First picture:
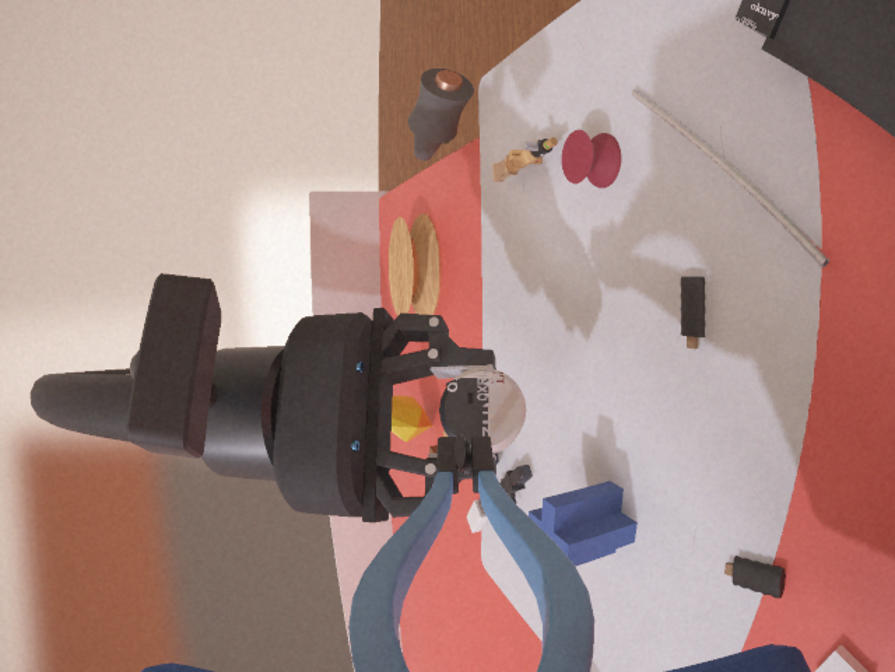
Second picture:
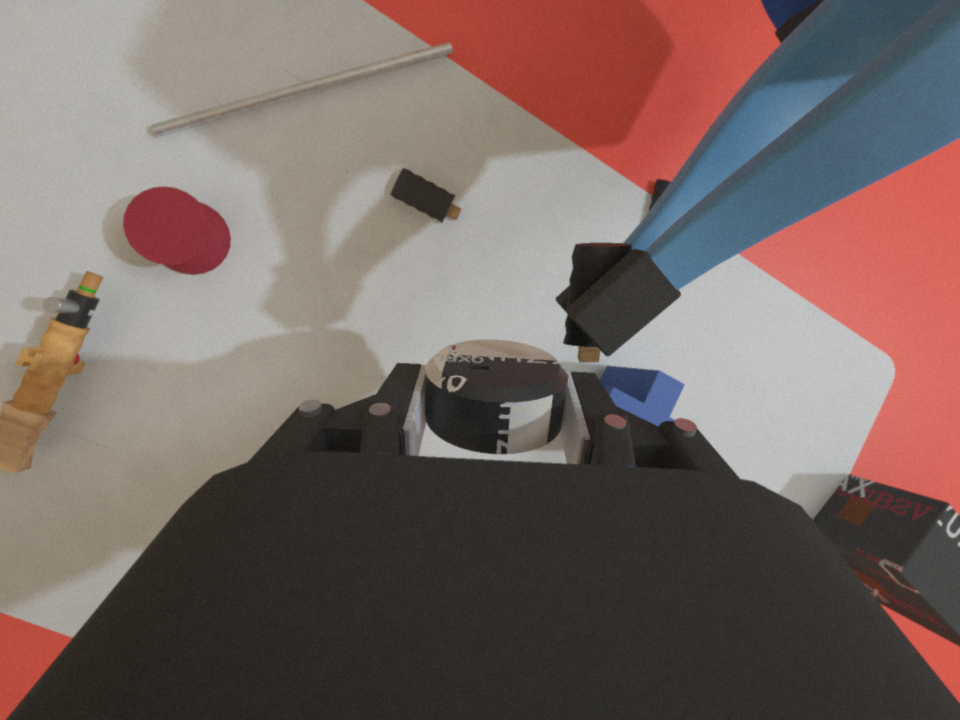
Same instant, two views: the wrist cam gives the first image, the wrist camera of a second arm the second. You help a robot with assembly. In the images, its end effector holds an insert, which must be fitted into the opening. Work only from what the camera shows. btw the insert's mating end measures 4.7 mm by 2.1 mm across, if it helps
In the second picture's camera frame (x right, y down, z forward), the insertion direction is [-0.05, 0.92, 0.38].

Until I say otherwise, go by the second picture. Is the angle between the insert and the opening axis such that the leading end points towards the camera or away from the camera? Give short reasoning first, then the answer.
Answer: If it were straight, the insert would be seen about 69° from end-on
It's seen about 64° from end-on
Its tail end leans 69 - 64 = 5° towards the camera, so its leading end points away from the camera
Answer: away
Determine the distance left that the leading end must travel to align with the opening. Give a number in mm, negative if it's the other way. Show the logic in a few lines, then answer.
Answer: Leading end at [587, 360], opening at [479, 367]
Gap along the axis ≈ 3.5 mm
Pushed straight in, it lands at [585, 373]
Its miss has a component of 106.6 px right
Scale that way ≈ 4.1 px/mm
Offset = 106.6 / 4.1 = 26.0 mm
Answer: 26.0
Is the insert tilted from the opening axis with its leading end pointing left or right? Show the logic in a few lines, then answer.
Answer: Leading end at [587, 360]
20 mm back along its center line: [598, 280]
If it were straight, that would be at [600, 278]
The difference has a component of 2.7 px left
At about 4.61 px/mm, that's 2.7 / 4.61 = 0.6 mm
Its tail end leans asin(0.6 / 20) = 2° that way, so its leading end points right
Answer: right
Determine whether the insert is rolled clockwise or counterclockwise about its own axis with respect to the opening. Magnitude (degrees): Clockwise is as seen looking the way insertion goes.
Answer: counterclockwise, 3 degrees
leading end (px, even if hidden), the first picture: [468, 459]
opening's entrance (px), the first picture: [470, 398]
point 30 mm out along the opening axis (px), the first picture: [468, 382]
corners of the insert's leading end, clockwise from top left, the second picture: [577, 358], [596, 358], [598, 362], [579, 362]
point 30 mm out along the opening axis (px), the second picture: [485, 242]
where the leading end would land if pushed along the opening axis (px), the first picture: [468, 460]
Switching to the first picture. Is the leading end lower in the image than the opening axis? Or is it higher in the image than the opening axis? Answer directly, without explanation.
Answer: lower
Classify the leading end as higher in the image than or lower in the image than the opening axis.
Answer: lower
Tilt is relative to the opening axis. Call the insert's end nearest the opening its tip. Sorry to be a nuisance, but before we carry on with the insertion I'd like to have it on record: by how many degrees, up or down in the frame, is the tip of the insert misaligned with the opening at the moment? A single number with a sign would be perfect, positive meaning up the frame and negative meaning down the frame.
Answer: -2°
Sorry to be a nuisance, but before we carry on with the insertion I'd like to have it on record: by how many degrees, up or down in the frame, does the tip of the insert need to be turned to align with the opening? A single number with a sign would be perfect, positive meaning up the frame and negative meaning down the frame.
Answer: +2°
